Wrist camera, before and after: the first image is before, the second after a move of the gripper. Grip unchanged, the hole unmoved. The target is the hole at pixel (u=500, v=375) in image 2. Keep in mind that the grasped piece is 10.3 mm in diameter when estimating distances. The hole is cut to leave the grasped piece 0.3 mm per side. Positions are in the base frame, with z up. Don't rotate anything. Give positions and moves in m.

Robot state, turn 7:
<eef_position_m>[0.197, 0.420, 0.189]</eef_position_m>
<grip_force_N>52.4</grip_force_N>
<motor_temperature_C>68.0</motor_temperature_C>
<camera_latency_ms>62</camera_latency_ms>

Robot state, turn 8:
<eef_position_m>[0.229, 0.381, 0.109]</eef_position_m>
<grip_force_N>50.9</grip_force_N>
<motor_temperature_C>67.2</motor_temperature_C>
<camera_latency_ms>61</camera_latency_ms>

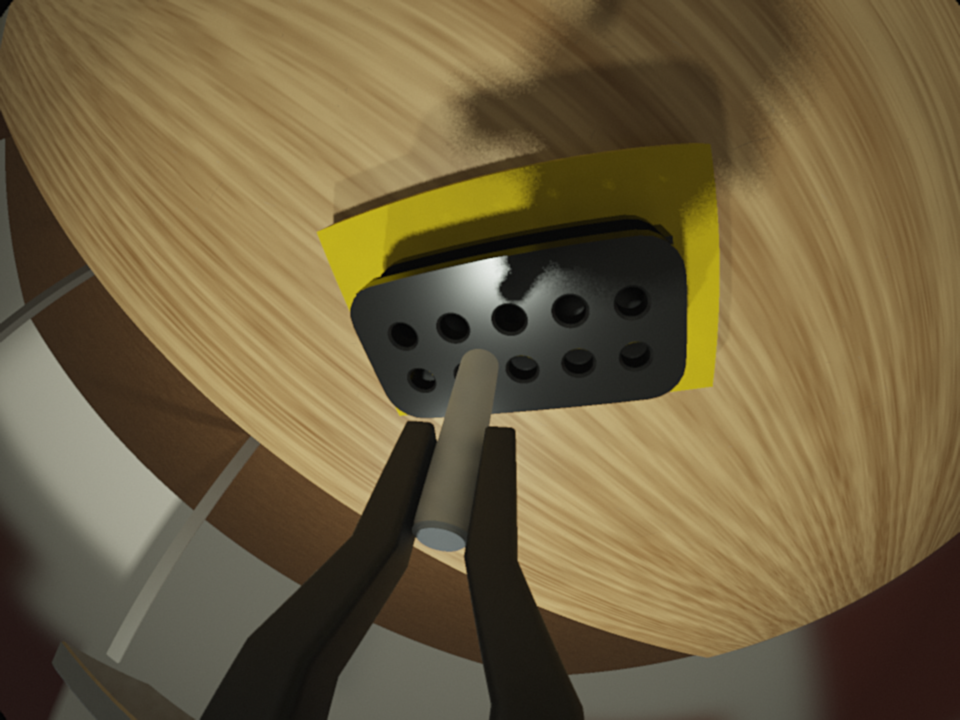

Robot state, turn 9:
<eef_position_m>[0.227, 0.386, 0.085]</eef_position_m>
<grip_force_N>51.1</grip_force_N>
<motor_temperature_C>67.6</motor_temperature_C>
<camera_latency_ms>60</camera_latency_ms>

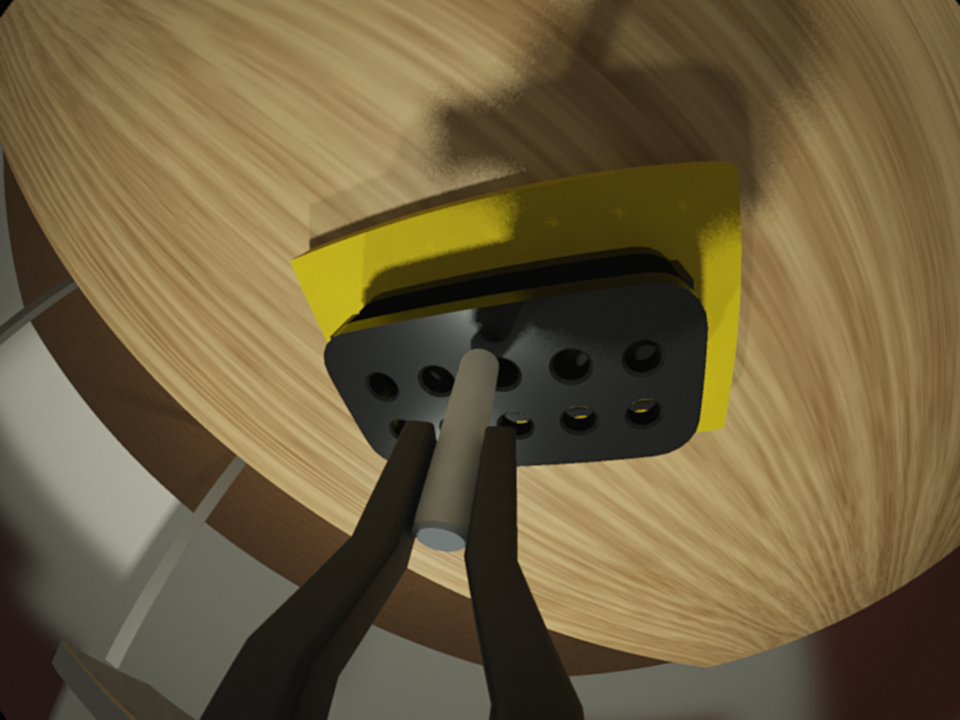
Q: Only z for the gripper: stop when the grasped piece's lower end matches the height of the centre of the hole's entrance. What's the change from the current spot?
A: [0.000, 0.000, -0.006]
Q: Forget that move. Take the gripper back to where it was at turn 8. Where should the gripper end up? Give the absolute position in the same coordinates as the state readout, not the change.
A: [0.229, 0.381, 0.109]
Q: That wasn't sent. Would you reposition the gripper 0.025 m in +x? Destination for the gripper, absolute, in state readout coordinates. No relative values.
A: [0.252, 0.386, 0.085]
